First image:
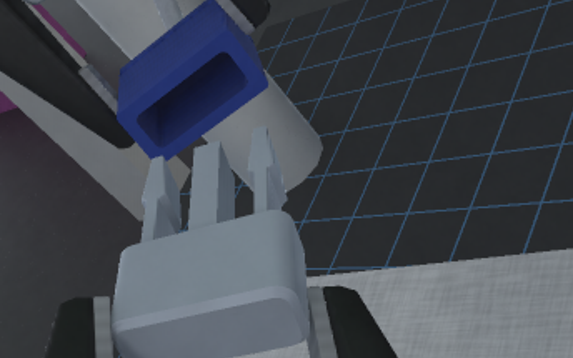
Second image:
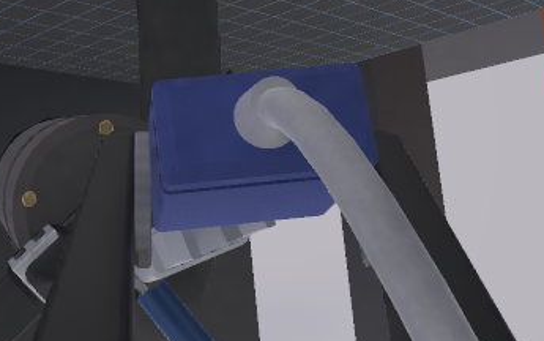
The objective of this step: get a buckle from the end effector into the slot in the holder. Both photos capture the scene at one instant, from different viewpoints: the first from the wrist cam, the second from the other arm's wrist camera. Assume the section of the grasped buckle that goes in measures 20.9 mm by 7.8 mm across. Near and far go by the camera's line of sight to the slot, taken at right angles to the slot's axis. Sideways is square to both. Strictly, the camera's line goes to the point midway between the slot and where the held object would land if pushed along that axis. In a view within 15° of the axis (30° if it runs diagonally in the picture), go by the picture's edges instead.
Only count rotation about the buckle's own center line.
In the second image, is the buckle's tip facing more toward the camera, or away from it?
Toward

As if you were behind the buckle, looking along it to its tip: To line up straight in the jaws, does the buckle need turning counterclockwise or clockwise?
Clockwise

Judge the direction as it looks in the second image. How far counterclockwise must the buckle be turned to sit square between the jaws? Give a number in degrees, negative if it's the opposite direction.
22

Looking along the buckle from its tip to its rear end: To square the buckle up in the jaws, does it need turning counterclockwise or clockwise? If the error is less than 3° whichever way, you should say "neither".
Counterclockwise

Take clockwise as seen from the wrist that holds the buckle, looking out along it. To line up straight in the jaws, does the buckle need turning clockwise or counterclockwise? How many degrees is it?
Clockwise, 22°
